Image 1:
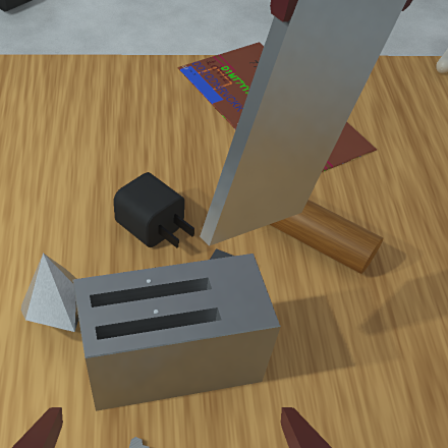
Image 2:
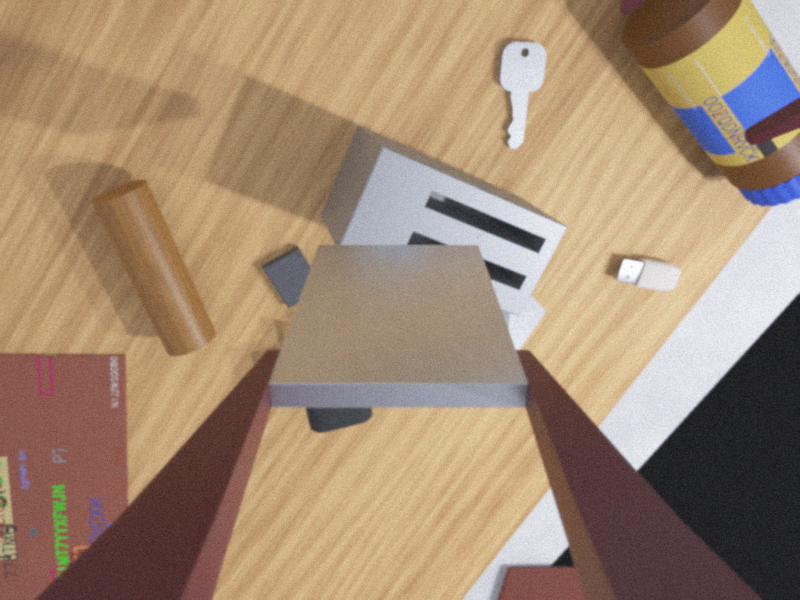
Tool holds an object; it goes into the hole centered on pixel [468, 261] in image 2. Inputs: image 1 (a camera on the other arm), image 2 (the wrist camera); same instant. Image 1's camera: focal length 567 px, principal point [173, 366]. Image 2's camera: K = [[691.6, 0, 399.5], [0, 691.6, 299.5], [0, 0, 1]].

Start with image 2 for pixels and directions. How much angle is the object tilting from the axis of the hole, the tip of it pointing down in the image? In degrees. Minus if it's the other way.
+1
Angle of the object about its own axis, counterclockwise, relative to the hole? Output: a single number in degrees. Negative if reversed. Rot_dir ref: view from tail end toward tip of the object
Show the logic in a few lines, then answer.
Across its tip, its midline runs from [319, 252] to [477, 252]
Matched to the hole, that would run from [325, 220] to [469, 284]
So it's rolled about 25° counterclockwise
Answer: +25
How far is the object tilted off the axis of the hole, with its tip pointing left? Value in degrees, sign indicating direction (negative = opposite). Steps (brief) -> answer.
Tip at [398, 252]
50 mm back along its center line: [398, 308]
If it were straight, that would be at [440, 309]
The difference has a component of 40.6 px left
At about 3.49 px/mm, that's 40.6 / 3.49 = 11.6 mm
Its tail end leans asin(11.6 / 50) = 13° that way, so its tip points right
Answer: -13
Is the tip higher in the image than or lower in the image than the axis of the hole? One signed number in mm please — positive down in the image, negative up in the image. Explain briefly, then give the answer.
Tip at [398, 252], hole at [468, 261]
Gap along the axis ≈ 36.1 mm
Pushed straight in, it lands at [376, 223]
Its miss has a component of 45.4 px up in the image
Scale that way ≈ 2.37 px/mm
Offset = 45.4 / 2.37 = 19.2 mm
Answer: -19.2
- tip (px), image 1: [253, 224]
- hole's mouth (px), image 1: [151, 292]
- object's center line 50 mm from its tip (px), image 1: [301, 109]
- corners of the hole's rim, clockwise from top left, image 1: [89, 295], [208, 277], [211, 289], [91, 307]
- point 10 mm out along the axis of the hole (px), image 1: [151, 278]
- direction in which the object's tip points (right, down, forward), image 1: [-0.22, 0.60, 0.77]
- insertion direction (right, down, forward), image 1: [-0.03, 0.51, 0.86]
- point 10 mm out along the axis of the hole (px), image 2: [476, 270]
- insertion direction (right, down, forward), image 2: [-0.23, -0.38, 0.90]
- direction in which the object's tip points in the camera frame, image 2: [0.00, -0.37, 0.93]
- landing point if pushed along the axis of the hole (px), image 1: [241, 280]
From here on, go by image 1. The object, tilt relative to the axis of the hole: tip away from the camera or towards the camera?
towards
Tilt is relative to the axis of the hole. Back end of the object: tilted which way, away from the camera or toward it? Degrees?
Away from the camera, 8°
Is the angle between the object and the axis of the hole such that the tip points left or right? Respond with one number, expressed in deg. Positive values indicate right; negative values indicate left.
-11
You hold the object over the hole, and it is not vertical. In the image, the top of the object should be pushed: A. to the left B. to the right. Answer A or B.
A
